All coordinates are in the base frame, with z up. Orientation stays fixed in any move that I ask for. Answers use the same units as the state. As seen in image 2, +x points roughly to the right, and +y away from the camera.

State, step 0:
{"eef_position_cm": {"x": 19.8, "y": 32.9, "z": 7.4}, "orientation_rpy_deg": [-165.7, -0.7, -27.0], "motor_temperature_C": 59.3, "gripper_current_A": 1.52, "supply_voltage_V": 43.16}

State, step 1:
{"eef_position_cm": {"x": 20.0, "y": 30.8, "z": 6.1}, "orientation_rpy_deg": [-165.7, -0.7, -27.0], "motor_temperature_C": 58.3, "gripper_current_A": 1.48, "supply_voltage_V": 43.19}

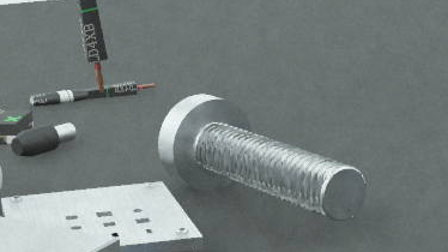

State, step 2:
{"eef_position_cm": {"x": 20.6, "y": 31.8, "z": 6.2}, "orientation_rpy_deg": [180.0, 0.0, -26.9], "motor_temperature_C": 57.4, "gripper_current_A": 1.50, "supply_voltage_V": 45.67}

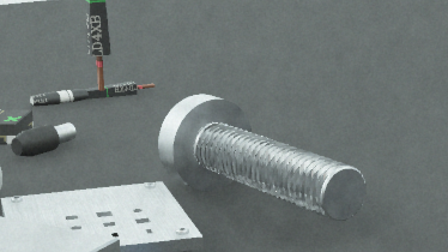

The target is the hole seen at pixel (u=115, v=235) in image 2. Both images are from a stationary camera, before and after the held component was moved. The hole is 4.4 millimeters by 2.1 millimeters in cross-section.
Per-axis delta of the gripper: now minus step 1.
{"x": 0.6, "y": 1.0, "z": 0.1}
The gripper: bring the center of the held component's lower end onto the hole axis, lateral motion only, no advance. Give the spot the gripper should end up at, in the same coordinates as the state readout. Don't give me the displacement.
{"x": 20.6, "y": 31.0, "z": 6.2}
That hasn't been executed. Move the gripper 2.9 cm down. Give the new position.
{"x": 20.6, "y": 31.8, "z": 3.3}
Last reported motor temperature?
57.4 C
